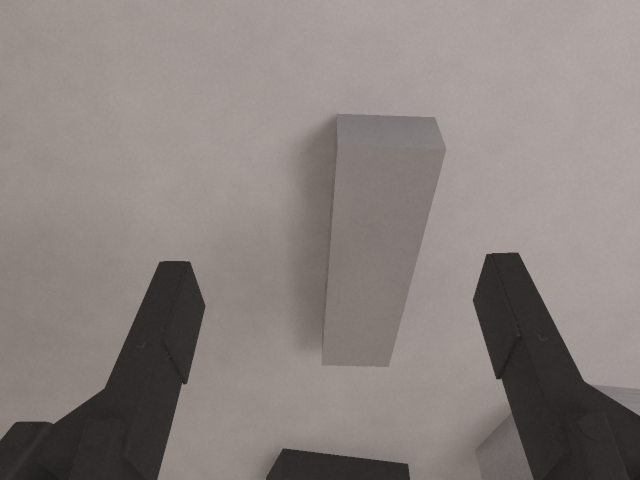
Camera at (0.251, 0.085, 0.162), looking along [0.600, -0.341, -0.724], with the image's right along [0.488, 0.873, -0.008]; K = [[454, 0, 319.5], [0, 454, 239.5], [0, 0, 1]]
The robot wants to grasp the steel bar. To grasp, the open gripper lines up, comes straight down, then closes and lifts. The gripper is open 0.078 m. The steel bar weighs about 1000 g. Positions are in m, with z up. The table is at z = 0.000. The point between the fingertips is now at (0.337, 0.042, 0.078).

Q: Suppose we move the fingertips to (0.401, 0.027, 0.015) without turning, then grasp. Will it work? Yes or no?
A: Yes

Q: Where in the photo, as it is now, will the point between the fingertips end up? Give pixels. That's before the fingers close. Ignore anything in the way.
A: (368, 270)

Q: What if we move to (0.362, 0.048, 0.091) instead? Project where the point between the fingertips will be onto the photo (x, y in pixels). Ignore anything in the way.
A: (397, 361)

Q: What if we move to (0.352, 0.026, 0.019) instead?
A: (315, 205)
